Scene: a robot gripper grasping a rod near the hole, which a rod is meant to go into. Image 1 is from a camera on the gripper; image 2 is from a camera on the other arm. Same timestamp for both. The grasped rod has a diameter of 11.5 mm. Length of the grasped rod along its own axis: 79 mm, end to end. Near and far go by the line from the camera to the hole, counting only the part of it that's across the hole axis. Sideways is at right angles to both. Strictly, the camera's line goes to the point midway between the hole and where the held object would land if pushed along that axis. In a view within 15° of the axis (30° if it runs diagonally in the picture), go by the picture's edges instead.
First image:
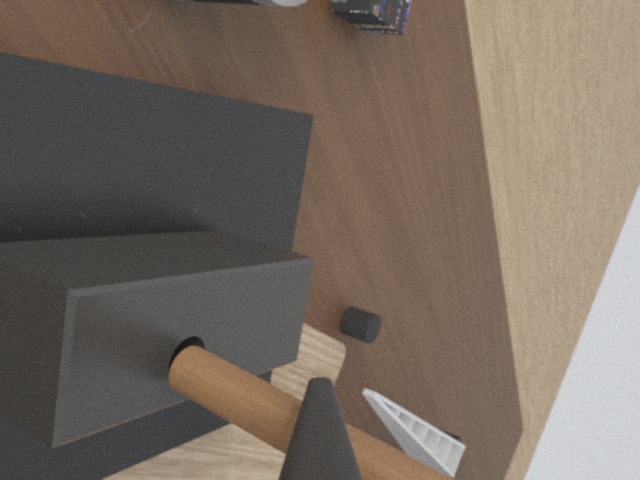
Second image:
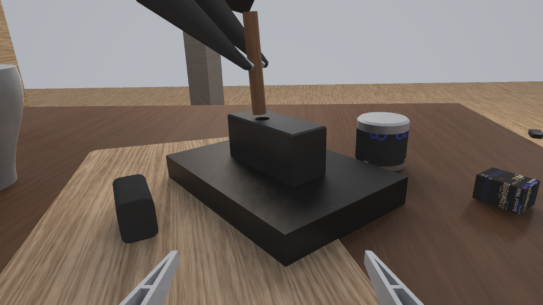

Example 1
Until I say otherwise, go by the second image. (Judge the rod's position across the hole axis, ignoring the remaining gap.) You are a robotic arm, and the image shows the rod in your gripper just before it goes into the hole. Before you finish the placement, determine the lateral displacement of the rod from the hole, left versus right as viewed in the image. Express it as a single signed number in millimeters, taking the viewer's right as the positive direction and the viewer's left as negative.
-2.2 mm

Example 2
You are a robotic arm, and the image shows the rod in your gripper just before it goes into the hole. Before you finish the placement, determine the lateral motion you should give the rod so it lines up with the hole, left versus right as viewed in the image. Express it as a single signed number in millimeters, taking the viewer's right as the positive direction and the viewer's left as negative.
+2.2 mm

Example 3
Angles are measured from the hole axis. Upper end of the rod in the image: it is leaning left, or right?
left

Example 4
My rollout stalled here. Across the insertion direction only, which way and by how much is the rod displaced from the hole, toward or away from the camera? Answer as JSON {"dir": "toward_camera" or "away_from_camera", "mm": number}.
{"dir": "away_from_camera", "mm": 3.0}

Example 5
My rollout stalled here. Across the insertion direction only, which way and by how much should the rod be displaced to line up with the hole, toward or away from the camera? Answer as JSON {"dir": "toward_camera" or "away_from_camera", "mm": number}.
{"dir": "toward_camera", "mm": 3.0}

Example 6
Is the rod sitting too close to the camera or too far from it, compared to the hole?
Too far
